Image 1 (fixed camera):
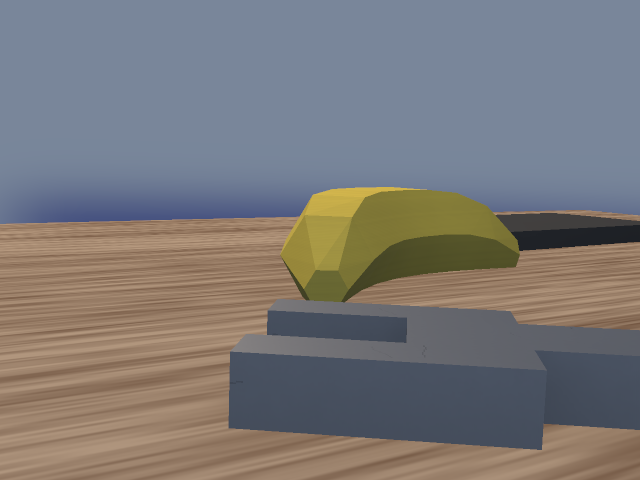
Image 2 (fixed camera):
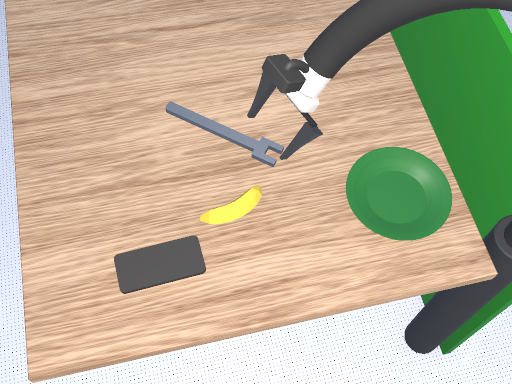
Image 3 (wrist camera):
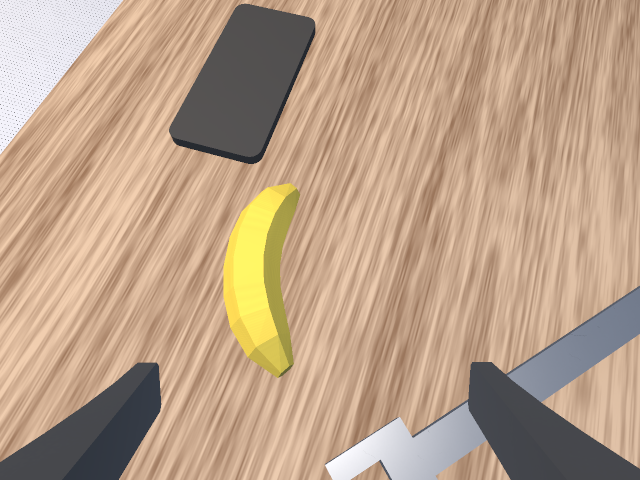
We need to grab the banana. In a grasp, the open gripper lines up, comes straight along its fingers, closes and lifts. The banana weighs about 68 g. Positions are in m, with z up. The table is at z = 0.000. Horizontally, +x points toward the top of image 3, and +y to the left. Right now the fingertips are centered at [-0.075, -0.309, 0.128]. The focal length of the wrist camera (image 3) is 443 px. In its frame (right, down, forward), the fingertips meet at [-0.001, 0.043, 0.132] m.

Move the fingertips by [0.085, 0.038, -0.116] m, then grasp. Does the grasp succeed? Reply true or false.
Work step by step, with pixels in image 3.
Open fingertips: [178, 263] and [328, 263]
Their height above the table: 0.012 m
Way in: clear.
The fingers overlap it by 0.026 m from their tips.
Width at the pads: 0.034 m
Once gripped, the pads press on it head-on.
Weight: about 68 g
Center of mass: [260, 266]
The pads can hold that.
Answer: true

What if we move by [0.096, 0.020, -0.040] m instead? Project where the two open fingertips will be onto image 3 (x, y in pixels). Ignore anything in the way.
[175, 181] and [371, 182]

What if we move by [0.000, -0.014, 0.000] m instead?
[208, 385] and [517, 384]

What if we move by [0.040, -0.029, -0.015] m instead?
[270, 275] and [520, 275]

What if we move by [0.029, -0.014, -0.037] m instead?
[235, 320] and [464, 319]

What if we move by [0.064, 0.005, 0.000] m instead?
[172, 197] and [429, 198]

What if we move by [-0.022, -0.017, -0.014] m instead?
[219, 466] and [520, 464]

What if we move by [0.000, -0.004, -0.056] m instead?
[212, 401] and [435, 400]
